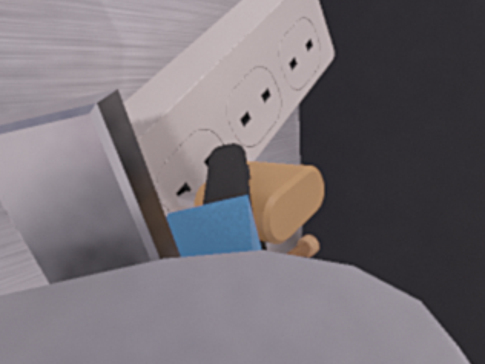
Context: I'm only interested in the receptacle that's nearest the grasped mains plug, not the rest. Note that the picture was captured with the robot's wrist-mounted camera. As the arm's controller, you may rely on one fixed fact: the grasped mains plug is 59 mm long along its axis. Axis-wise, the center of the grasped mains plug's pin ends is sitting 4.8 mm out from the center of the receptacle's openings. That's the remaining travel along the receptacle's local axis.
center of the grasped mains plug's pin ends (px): (199, 187)
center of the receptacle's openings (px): (197, 175)
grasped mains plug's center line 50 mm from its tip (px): (280, 200)
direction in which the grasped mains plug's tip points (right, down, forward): [-0.75, -0.08, 0.66]
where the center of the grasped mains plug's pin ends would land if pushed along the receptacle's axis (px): (193, 185)
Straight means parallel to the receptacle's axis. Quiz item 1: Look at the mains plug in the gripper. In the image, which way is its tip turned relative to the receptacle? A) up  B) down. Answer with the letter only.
B
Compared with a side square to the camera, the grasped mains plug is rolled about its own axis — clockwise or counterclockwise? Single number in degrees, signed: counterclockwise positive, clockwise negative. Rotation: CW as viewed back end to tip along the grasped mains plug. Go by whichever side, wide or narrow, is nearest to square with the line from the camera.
35.6
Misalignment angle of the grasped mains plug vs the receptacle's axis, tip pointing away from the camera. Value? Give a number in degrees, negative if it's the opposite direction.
1.3
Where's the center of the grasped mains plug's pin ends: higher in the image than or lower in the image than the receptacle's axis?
lower
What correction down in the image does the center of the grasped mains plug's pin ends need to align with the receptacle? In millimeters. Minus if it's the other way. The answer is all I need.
-5.5
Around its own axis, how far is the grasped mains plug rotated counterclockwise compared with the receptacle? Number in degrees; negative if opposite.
-18.6
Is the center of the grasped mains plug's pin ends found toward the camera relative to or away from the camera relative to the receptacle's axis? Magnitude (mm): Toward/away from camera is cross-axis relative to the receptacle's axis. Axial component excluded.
toward, 1.3 mm
